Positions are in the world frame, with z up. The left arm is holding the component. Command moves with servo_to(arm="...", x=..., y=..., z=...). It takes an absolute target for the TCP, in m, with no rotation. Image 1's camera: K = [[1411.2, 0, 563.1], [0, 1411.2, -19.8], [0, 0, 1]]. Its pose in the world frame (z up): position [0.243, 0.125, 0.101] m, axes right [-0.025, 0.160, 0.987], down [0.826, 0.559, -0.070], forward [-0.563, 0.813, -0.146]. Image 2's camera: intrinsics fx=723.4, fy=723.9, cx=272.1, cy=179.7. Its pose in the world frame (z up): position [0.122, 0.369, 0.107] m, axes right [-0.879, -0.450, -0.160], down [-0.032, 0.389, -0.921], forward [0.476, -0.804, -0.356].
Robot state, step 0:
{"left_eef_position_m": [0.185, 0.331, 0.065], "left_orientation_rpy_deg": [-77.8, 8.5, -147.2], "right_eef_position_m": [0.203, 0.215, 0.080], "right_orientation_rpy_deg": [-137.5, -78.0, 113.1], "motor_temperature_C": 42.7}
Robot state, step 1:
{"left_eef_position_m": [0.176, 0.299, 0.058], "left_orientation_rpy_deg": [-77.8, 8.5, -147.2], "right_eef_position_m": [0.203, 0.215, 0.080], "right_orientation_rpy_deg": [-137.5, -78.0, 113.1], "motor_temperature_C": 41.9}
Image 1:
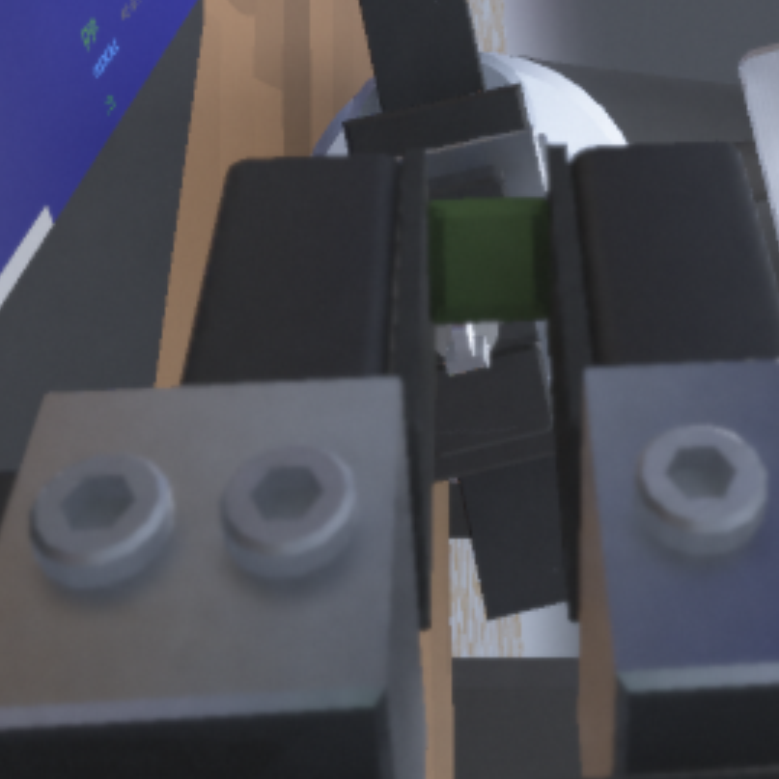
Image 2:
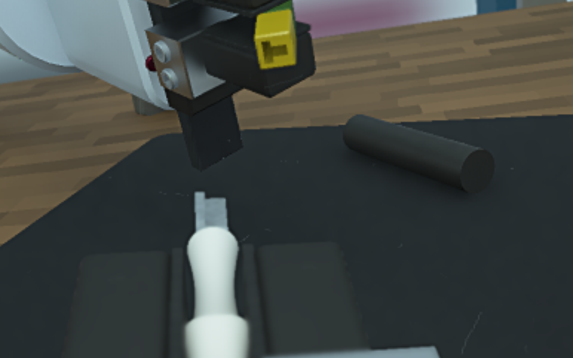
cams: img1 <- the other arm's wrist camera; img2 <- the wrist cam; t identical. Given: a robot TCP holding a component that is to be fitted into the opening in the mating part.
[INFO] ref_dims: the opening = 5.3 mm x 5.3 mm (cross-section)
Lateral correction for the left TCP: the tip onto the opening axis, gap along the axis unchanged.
servo_to(arm="left", x=0.167, y=0.296, z=0.061)

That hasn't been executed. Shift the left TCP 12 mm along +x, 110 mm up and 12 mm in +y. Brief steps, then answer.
Now at [0.176, 0.299, 0.058]
Move by [0.012, 0.012, 0.110]
x: 0.176 + 0.012 = 0.188
y: 0.299 + 0.012 = 0.311
z: 0.058 + 0.110 = 0.168
=> servo_to(arm="left", x=0.188, y=0.311, z=0.168)
